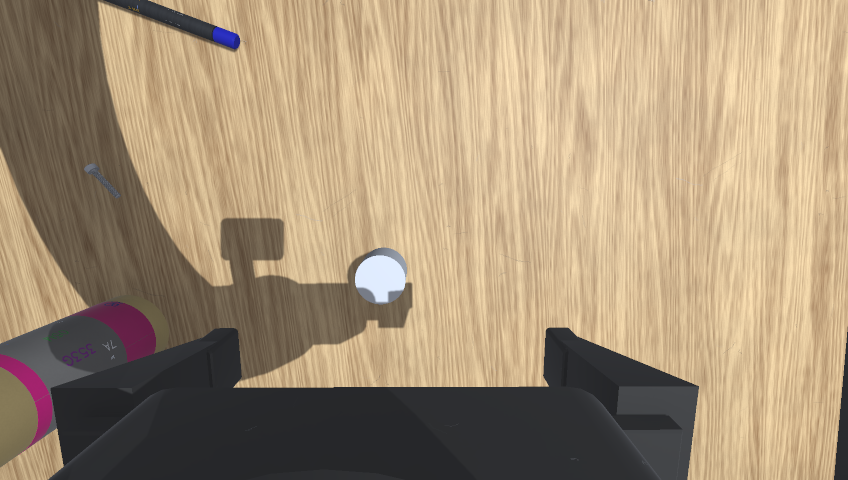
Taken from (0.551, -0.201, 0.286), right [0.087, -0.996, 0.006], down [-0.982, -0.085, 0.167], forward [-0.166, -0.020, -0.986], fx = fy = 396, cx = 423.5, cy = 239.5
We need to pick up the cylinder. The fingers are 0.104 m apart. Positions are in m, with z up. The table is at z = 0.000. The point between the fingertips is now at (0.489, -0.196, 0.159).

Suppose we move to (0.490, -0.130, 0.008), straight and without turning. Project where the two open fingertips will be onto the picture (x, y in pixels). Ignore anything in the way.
(243, 249) and (389, 249)

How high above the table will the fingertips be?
0.008 m

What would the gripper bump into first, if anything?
The cylinder
